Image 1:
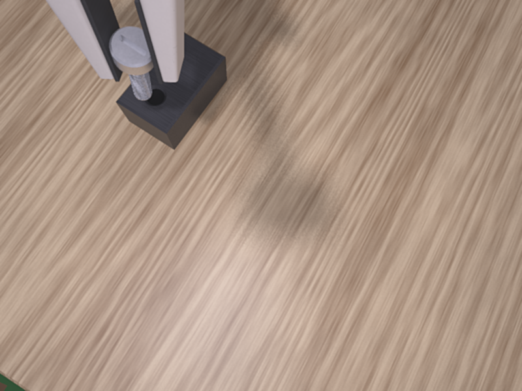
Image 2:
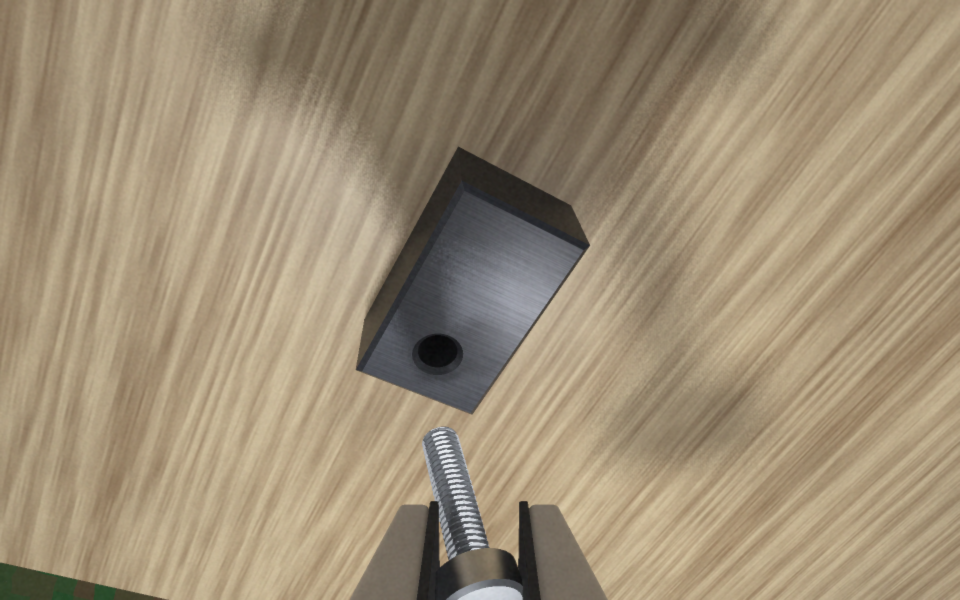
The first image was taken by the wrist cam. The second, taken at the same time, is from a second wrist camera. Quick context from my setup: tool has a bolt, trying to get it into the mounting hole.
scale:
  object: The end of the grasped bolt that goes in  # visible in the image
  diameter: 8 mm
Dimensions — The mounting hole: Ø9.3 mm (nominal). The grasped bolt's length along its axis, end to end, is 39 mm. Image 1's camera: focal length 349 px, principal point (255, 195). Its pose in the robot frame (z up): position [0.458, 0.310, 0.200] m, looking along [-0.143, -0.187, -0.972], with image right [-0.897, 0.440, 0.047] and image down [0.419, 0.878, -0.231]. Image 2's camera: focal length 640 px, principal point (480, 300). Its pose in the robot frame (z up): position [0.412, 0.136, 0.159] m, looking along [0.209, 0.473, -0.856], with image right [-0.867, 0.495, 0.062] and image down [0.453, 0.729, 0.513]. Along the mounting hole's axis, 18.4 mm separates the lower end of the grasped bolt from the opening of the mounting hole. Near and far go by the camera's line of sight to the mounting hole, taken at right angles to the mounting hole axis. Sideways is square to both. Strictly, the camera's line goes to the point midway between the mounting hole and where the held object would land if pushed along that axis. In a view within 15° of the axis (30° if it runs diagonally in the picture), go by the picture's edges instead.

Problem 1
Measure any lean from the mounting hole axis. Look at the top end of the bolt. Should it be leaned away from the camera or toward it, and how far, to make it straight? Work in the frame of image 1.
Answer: Away from the camera, 10 degrees
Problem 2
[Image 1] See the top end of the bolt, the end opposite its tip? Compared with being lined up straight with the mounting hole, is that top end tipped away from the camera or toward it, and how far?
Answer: Toward the camera, 10 degrees.
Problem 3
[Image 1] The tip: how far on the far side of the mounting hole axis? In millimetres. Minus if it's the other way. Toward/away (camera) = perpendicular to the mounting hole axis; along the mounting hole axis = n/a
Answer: -7.6
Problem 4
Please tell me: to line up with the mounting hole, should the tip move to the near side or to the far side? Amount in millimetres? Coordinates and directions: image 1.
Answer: Far side, 7.6 mm
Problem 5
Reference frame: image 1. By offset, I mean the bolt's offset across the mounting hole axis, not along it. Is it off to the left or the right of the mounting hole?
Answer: left
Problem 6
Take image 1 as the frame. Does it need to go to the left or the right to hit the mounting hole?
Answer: right
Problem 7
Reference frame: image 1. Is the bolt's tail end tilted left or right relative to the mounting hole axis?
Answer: Right
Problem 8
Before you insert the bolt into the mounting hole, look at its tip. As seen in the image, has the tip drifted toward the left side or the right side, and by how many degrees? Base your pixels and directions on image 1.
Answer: The left side, 6 degrees
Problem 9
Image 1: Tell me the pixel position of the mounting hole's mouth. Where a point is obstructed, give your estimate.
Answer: (154, 95)
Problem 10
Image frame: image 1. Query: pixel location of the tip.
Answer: (142, 92)
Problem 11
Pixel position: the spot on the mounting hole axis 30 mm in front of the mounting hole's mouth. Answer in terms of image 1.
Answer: (138, 59)
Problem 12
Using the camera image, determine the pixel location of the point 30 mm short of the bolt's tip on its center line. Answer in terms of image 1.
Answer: (135, 58)
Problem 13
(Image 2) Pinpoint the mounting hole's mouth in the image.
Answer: (437, 354)
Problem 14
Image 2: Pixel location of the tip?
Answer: (439, 438)
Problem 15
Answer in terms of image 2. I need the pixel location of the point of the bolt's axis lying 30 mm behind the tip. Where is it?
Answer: (471, 564)
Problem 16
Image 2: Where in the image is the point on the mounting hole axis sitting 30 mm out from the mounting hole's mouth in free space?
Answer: (438, 446)
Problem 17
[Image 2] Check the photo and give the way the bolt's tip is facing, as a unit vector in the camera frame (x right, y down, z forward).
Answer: [-0.24, -0.57, 0.79]
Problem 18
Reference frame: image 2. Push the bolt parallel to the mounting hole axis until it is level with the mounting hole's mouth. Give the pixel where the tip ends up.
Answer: (439, 384)
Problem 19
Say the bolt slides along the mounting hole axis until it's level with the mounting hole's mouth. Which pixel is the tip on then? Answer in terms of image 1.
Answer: (152, 111)
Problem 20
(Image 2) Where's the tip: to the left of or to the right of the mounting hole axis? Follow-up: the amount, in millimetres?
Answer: Right, 0.2 mm
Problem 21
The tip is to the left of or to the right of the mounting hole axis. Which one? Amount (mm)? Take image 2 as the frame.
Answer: Right, 0.2 mm
